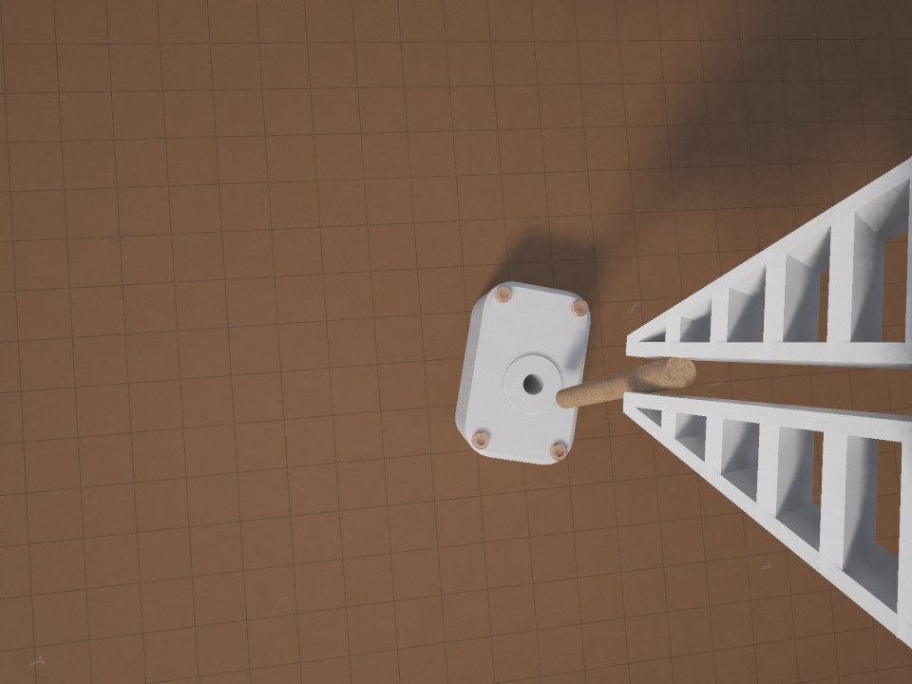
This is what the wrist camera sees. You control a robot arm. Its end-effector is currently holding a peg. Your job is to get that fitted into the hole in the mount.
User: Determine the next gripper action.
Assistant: Swing the peg's tail end 10° toward the bottom of the picture, pivoting on its tip. Move the peg 2.3 mm toward the top of the picture and 8.0 mm nearer to the camera. Then push it straight in.

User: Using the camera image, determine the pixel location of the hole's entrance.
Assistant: [533, 384]

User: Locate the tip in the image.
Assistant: [565, 398]

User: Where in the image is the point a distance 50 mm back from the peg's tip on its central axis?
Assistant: [645, 379]

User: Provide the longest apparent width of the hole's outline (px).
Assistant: 21 px

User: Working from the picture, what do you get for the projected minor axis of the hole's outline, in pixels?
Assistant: 20 px

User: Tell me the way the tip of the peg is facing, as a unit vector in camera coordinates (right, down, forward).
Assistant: [-0.14, 0.19, 0.97]

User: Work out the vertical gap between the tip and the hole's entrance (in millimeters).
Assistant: 11.0 mm

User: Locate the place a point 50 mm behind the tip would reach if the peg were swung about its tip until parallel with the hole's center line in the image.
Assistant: [639, 416]

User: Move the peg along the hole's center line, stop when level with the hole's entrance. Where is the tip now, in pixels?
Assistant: [554, 396]

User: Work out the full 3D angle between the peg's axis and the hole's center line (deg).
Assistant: 10°

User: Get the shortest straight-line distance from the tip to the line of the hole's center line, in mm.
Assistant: 8.4 mm
